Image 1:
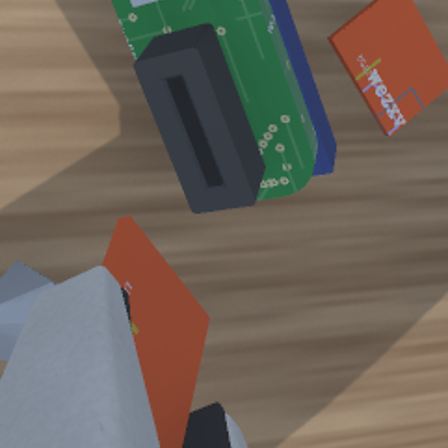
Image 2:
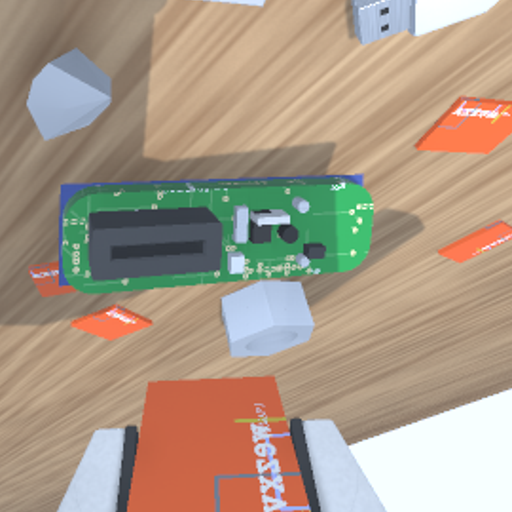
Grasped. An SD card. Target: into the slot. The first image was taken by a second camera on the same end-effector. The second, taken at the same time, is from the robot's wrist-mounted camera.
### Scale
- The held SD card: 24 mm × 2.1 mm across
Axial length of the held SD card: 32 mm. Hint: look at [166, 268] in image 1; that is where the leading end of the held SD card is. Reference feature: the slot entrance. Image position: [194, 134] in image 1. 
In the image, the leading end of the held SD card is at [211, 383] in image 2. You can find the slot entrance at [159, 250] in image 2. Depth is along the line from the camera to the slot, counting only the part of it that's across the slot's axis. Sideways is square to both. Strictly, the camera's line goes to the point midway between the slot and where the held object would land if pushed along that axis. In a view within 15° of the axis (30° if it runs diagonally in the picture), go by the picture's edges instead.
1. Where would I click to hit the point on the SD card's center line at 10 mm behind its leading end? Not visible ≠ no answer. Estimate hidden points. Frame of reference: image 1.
[149, 328]
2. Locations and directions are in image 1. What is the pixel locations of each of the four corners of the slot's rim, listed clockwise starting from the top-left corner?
[164, 80], [180, 77], [223, 186], [207, 189]
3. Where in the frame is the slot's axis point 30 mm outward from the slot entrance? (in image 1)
[154, 218]
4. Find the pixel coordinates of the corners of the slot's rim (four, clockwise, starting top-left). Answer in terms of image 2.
[112, 247], [204, 241], [203, 253], [112, 260]
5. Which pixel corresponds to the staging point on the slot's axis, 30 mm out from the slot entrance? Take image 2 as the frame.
[187, 306]
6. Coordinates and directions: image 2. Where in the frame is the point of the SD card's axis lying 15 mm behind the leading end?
[214, 436]
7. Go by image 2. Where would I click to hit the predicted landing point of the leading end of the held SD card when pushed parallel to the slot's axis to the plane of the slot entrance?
[161, 275]
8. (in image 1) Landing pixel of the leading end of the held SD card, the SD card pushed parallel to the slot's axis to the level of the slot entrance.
[226, 124]
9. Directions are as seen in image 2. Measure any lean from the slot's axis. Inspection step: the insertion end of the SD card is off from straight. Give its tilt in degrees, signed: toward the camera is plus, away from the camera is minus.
-12°
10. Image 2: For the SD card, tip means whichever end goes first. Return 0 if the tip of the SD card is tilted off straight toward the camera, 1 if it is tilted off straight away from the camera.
1
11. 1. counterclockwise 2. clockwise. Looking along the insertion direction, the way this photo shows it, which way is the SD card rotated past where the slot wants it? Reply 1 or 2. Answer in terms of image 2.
1
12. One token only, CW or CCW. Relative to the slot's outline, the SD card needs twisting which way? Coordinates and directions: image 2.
CW
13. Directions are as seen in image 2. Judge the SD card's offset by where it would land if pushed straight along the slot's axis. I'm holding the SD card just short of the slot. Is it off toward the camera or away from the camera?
It's off away from the camera.
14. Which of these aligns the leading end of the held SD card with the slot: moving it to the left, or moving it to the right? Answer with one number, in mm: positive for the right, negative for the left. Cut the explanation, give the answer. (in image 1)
-4.9
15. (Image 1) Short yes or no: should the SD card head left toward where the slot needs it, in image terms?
Yes
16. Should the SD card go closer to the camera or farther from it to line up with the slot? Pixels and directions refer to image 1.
Farther
